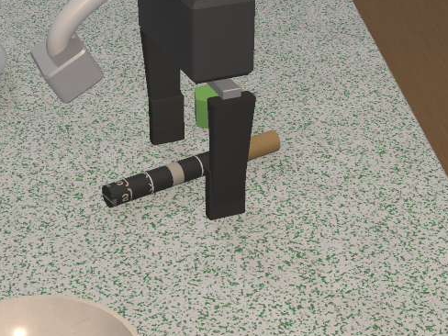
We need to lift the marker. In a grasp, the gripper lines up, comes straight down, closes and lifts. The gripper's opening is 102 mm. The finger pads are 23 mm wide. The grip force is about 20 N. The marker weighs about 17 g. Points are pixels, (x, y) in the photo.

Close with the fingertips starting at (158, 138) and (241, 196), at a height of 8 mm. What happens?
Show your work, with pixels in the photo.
Way in: clear.
The fingers overlap it by 9 mm from their tips.
Width at the pads: 15 mm
Once gripped, the pads press on it head-on.
Weight: about 17 g
Center of mass: (195, 167), 3 mm horizontally from the middle of where it's gripped
The pads can hold that.
Answer: It's held firmly, and lifts cleanly.
